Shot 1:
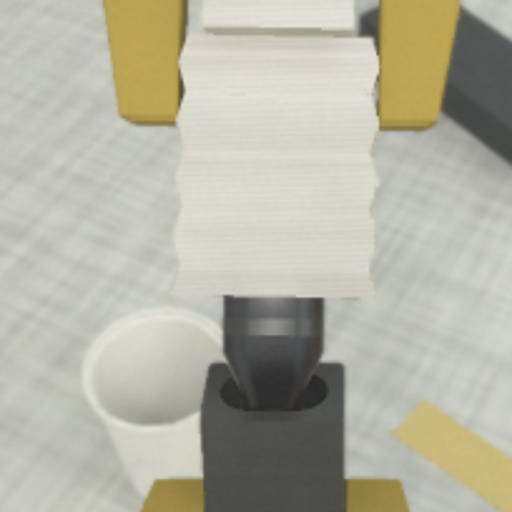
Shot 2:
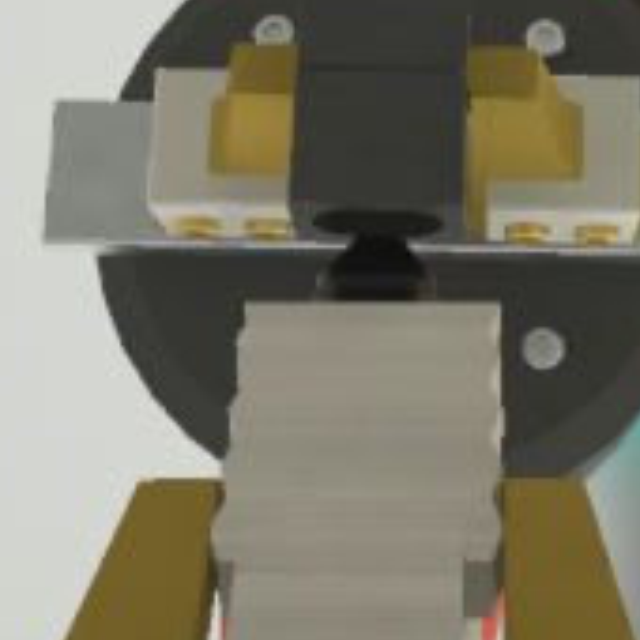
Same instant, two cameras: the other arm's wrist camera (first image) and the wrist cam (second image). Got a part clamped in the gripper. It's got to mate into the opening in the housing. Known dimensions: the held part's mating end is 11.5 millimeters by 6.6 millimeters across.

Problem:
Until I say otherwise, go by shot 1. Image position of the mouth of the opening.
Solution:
[274, 390]
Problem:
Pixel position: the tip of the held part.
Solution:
[271, 406]
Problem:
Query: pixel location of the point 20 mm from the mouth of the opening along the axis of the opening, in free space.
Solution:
[269, 237]
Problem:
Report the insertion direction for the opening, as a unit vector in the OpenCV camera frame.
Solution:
[0.00, 0.91, 0.42]
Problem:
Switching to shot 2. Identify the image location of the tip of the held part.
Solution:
[379, 247]
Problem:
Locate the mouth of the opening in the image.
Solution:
[377, 223]
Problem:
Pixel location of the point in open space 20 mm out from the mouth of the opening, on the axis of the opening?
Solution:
[368, 436]
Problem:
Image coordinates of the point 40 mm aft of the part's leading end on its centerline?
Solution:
[357, 578]
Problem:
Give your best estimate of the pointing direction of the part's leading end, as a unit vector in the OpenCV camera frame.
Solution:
[-0.01, -0.55, 0.84]
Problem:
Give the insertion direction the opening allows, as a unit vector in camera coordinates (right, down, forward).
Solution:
[0.02, -0.91, 0.42]
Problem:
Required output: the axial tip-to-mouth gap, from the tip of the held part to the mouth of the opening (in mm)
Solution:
0.9 mm
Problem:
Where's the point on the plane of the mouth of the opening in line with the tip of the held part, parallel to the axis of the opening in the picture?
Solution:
[379, 238]
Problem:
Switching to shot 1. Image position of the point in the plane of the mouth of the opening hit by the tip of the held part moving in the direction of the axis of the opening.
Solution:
[271, 413]
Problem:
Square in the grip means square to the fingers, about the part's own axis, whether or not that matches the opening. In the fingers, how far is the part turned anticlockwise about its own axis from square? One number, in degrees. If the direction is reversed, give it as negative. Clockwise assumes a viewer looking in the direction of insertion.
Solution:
0
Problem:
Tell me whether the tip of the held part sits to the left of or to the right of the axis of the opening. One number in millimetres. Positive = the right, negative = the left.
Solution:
-0.4
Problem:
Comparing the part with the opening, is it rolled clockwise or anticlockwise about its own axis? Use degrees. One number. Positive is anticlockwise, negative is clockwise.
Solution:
0
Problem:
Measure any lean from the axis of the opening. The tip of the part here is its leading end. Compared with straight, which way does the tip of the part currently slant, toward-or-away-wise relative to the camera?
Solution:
Toward the camera
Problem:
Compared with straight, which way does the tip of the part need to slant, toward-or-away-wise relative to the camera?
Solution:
Away from the camera
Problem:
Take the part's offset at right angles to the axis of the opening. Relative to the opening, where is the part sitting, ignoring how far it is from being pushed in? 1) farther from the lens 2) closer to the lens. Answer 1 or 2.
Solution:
2
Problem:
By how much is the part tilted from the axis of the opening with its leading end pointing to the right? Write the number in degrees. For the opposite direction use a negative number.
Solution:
-4
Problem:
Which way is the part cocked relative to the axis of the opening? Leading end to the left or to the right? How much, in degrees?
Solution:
Left, 4°
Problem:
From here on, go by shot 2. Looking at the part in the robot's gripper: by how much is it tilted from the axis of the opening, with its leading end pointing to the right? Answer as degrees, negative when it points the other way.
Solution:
+1
